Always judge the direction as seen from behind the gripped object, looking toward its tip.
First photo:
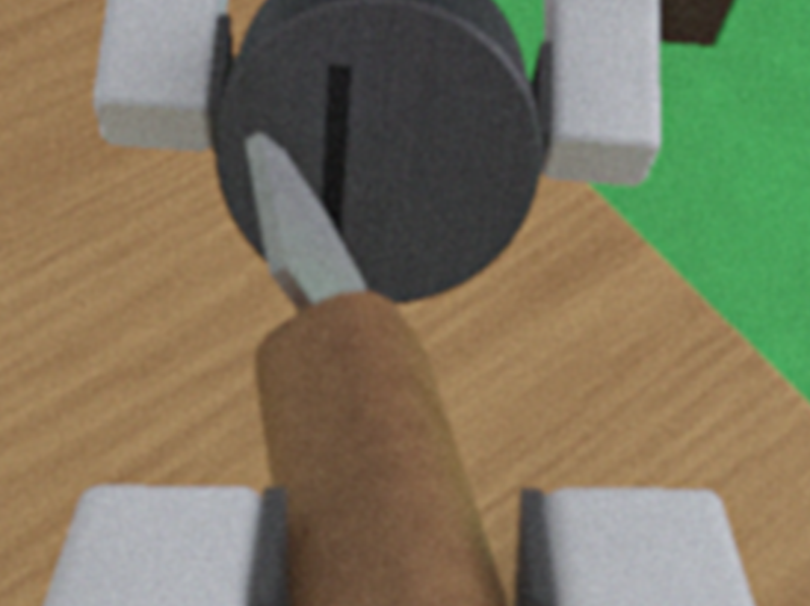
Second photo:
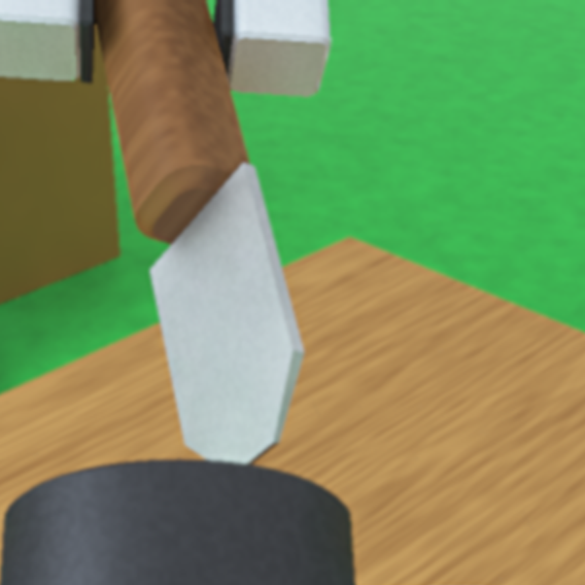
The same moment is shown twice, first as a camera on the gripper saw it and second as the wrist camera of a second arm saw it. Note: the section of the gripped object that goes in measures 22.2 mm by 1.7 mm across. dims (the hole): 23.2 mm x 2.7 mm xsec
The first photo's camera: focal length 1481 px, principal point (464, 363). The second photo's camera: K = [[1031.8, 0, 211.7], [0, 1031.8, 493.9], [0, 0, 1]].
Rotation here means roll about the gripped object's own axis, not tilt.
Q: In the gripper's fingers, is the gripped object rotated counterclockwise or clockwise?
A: counterclockwise
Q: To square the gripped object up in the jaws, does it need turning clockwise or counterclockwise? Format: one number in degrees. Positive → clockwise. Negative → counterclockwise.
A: 29.1
